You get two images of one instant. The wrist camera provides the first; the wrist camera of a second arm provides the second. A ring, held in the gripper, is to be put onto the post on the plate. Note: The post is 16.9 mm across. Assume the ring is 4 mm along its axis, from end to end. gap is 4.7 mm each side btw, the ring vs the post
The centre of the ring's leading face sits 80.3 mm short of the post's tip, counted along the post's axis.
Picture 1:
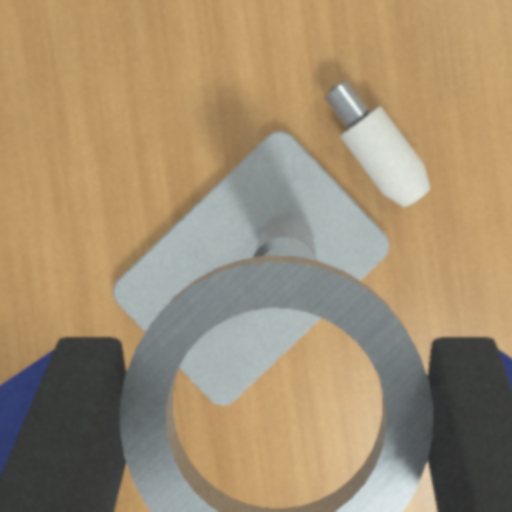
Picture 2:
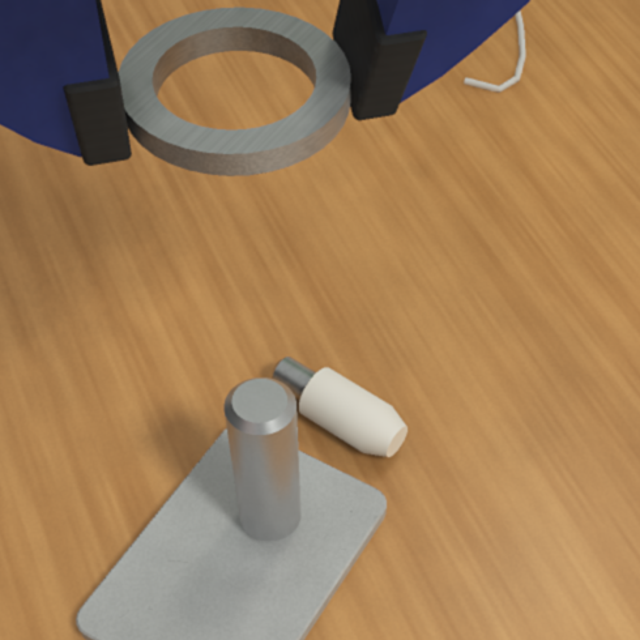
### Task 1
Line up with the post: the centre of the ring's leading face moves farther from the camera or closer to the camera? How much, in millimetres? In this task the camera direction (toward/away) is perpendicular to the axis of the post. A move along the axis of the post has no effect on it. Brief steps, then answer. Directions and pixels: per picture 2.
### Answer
Leading end at (237, 100), post at (259, 400)
Gap along the axis ≈ 80.3 mm
Pushed straight on, it lands at (263, 399)
Its miss has a component of 0.7 px farther from the camera
Scale that way ≈ 3.44 px/mm
Offset = 0.7 / 3.44 = 0.2 mm
So: 0.2 mm closer
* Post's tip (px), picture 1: (283, 273)
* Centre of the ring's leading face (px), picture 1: (277, 403)
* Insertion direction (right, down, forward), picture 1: [0.00, -0.01, 1.00]
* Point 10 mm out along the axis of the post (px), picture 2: (257, 373)
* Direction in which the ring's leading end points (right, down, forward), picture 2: [-0.03, 0.53, 0.85]
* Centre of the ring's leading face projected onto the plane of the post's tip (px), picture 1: (287, 273)
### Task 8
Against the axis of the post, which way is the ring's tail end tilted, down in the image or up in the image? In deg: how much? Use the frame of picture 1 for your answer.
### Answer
0°
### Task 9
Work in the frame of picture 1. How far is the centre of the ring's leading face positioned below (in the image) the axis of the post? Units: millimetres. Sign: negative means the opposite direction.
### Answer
-0.1
